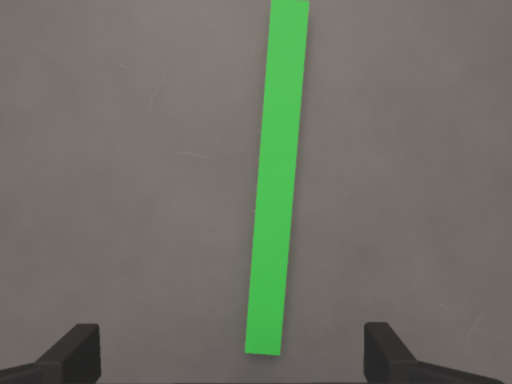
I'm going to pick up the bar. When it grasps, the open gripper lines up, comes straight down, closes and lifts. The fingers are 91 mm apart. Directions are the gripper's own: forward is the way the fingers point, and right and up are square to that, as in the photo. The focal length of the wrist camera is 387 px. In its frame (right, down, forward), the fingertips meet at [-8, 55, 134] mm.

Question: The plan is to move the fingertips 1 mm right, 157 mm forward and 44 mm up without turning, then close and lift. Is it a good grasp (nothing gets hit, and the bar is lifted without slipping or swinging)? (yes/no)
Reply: yes
